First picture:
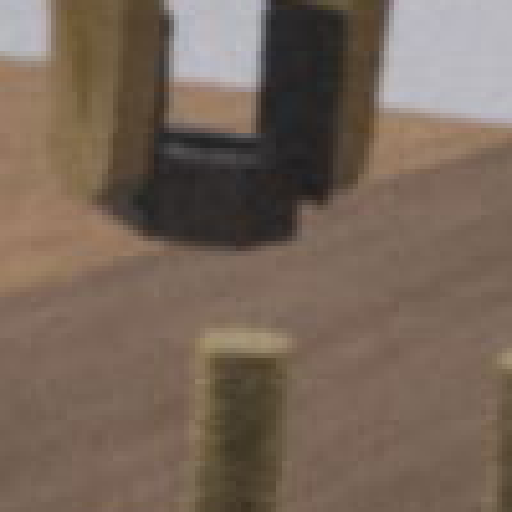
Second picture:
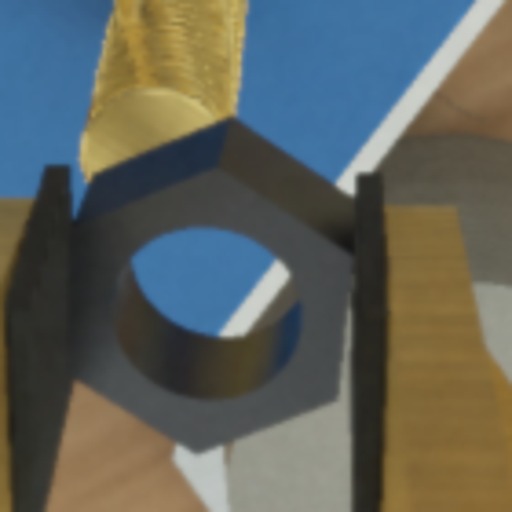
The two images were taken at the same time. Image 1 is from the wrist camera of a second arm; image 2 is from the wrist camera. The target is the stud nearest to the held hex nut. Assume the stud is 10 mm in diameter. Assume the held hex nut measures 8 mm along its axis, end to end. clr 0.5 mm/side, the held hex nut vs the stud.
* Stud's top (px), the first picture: x=245, y=339
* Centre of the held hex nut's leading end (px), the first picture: x=200, y=229
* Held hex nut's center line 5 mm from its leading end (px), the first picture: x=206, y=178
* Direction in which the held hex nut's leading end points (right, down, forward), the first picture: [-0.13, 0.98, 0.13]
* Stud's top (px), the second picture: x=155, y=158
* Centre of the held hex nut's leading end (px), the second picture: x=221, y=255
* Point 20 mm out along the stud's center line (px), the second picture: x=131, y=302
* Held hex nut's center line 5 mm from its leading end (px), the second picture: x=213, y=289
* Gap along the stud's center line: 11.0 mm
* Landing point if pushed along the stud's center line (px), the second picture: x=228, y=180
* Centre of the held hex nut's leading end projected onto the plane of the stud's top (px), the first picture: x=194, y=340
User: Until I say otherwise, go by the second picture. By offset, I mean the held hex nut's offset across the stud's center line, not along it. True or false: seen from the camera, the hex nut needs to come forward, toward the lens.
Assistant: True
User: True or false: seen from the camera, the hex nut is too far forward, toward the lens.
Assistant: False
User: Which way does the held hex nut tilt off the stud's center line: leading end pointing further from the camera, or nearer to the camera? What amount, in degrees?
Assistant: Further, 2°
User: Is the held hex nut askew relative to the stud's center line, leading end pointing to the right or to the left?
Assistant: Right
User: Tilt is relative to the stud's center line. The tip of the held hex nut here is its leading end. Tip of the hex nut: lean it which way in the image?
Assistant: Left
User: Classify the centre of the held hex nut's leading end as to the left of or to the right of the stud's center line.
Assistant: Right
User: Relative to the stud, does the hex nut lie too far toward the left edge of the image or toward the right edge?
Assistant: It lies too far toward the right edge.
